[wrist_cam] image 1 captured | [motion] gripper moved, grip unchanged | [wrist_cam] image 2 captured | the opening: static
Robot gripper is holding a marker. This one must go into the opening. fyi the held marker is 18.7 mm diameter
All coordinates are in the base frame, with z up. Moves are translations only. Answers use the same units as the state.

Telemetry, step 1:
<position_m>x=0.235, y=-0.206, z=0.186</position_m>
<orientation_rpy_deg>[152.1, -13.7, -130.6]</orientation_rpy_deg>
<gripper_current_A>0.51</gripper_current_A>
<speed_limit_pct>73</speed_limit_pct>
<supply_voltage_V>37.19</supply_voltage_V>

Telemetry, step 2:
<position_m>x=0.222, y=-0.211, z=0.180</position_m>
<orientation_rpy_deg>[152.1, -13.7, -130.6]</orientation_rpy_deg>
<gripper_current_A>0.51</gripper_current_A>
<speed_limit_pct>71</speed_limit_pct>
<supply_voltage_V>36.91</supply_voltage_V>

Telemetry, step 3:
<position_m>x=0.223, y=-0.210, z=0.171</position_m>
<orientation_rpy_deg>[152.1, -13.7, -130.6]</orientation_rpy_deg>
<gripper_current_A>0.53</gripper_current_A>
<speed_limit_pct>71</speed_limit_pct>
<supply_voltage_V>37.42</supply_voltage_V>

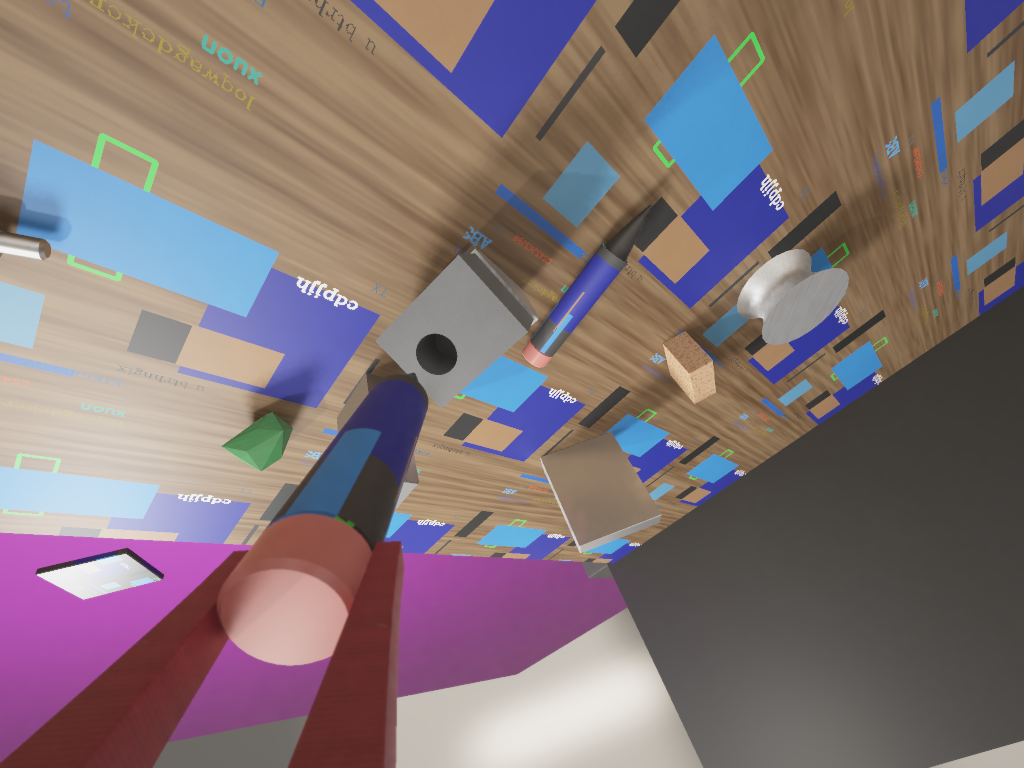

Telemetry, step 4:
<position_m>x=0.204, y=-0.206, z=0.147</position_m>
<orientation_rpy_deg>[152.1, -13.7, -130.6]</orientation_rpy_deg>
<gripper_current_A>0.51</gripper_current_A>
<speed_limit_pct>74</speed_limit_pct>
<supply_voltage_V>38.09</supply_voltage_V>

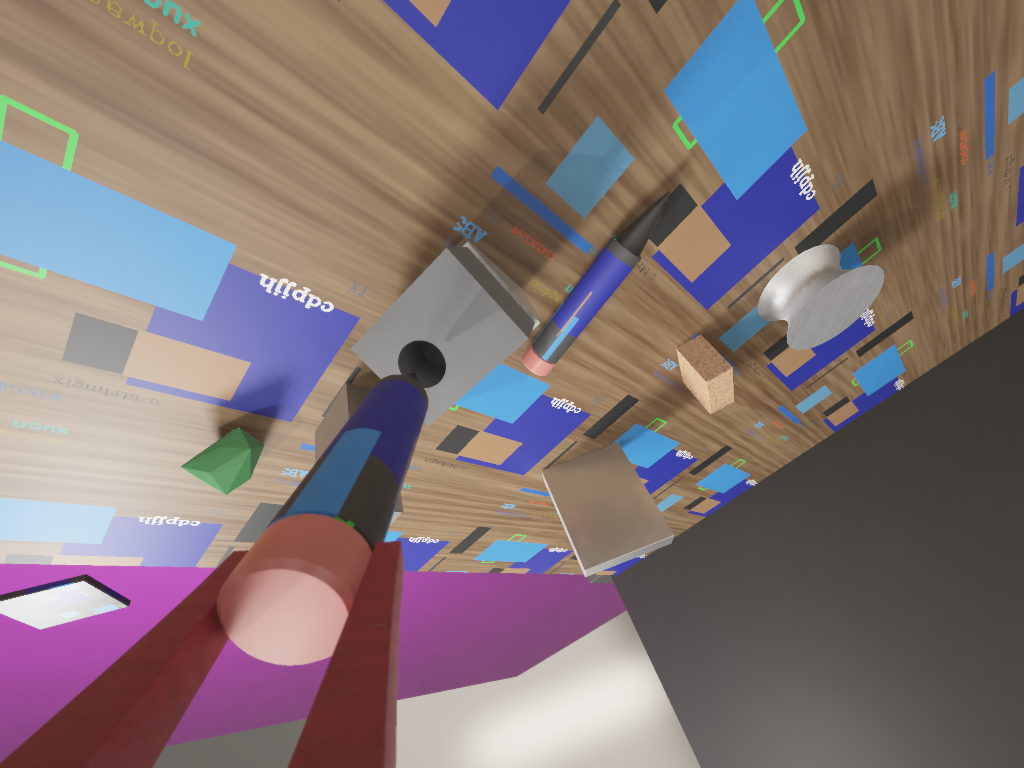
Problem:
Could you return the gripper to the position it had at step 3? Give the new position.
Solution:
x=0.223, y=-0.210, z=0.171

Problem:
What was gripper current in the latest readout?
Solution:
0.51 A

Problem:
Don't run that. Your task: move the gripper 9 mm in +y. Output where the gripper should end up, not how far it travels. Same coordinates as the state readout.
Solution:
x=0.204, y=-0.197, z=0.147
